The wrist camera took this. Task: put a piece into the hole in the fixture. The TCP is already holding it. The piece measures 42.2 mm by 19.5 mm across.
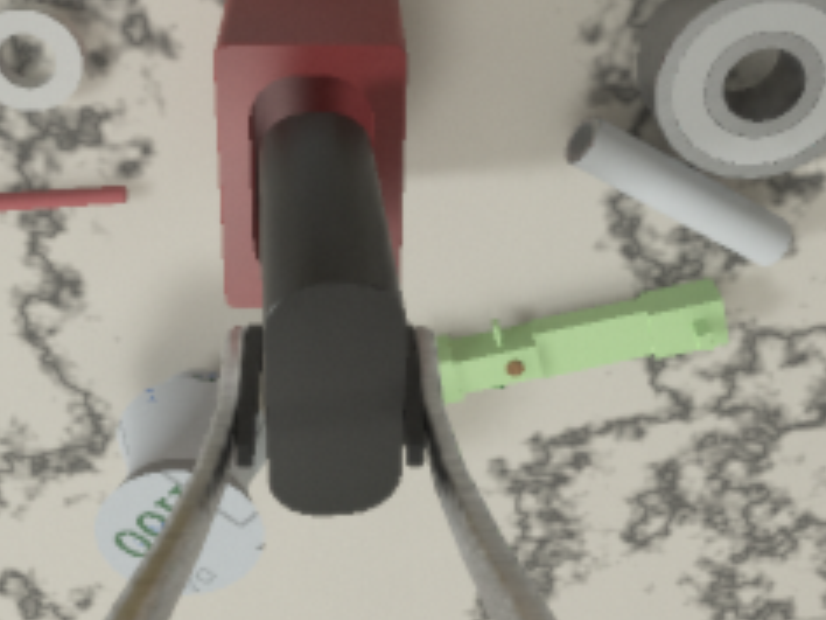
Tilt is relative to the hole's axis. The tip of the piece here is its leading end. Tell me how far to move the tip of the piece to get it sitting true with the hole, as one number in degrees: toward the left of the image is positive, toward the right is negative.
-4.0°
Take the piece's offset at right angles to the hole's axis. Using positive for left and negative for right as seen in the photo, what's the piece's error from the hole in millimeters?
-1.0 mm
